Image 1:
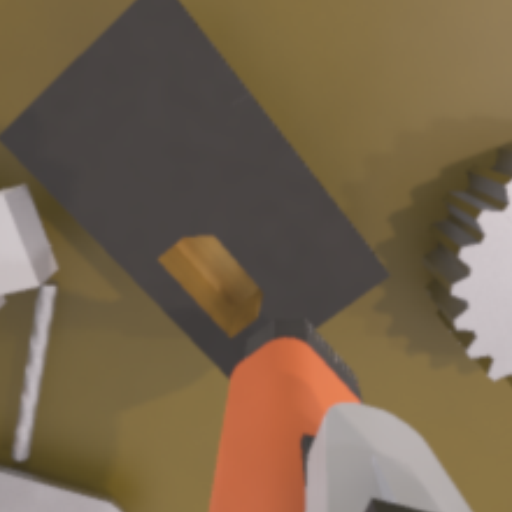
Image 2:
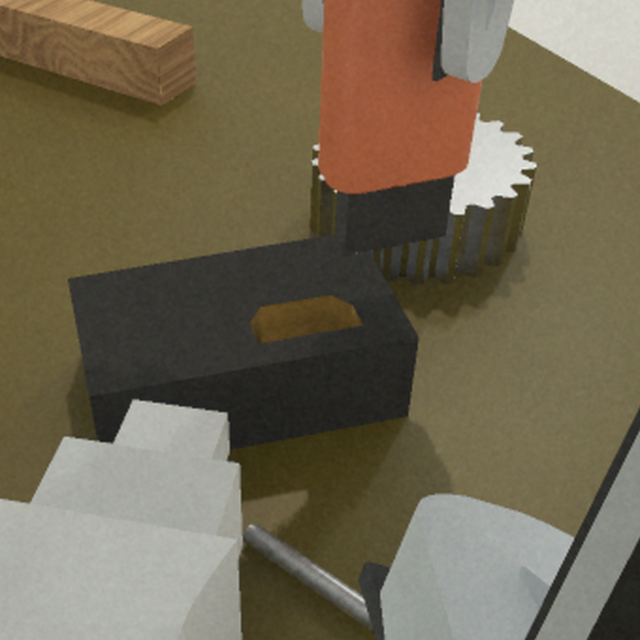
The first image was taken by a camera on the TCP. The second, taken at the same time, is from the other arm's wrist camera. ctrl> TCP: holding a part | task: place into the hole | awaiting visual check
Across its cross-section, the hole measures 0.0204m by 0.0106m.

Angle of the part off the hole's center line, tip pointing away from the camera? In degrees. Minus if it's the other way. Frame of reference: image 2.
3

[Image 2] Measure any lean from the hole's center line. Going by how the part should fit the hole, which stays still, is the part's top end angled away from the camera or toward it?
The top end is angled 3 degrees toward the camera.

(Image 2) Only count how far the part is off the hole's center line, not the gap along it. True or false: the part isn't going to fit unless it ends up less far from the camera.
True

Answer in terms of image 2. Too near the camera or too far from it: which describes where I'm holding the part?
Too far from it.
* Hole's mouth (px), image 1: (217, 282)
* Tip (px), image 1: (307, 362)
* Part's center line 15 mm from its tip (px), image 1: (312, 417)
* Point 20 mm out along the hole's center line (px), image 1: (207, 331)
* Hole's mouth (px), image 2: (302, 317)
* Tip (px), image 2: (385, 231)
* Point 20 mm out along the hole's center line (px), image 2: (305, 226)
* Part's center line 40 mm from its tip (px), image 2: (407, 18)
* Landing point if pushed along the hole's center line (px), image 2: (380, 284)
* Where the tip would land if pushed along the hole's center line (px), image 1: (301, 331)
